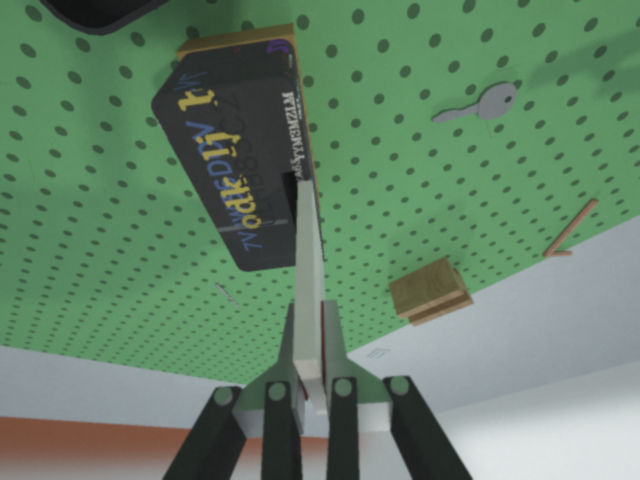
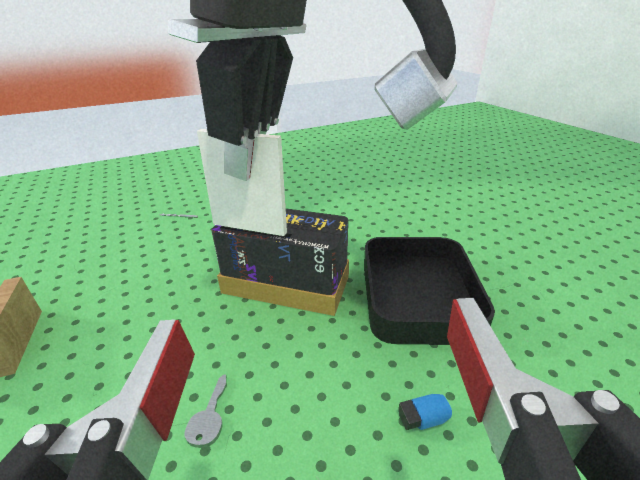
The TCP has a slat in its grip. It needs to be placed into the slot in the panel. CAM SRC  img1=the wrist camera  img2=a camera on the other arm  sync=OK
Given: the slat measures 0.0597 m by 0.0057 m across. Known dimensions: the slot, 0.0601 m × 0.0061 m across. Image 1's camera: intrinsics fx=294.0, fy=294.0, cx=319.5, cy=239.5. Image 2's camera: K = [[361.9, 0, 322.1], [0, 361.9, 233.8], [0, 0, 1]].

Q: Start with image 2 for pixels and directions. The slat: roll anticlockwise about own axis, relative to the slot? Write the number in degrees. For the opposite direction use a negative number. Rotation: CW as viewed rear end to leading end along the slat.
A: -1.5
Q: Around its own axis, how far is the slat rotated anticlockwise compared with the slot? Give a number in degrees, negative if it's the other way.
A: -1.5
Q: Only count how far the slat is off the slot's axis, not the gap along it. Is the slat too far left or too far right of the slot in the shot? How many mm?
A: Left, 4 mm
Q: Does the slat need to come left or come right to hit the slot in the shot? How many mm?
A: Right, 4 mm
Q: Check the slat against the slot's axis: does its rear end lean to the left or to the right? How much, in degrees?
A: Right, 1.1°
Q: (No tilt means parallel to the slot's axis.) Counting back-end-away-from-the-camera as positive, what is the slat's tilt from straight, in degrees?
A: 1.9 degrees
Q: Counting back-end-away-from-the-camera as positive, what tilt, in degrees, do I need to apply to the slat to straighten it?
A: -1.9 degrees
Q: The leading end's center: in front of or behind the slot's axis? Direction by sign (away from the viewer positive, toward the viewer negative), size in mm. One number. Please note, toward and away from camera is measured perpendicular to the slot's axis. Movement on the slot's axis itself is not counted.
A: -5
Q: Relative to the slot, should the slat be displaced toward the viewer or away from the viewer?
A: Away from the viewer
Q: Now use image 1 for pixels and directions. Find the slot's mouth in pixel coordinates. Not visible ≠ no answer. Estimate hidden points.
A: (299, 221)
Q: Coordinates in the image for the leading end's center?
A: (312, 230)
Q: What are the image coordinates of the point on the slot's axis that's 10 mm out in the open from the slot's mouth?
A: (299, 236)
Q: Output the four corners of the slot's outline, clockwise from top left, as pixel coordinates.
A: (280, 173), (294, 171), (313, 257), (302, 259)
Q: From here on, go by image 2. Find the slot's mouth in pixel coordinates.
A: (255, 231)
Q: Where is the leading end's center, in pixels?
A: (249, 228)
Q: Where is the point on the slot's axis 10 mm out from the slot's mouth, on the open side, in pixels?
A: (253, 220)
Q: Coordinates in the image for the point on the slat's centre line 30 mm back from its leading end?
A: (245, 192)
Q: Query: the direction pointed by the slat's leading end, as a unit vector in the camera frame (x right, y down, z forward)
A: [0.00, 0.86, 0.51]
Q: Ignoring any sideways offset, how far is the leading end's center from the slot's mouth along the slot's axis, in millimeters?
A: 6 mm
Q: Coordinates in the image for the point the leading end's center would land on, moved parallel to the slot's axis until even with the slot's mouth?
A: (250, 235)
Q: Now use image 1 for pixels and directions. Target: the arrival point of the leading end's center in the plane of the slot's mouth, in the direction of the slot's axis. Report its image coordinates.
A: (312, 221)
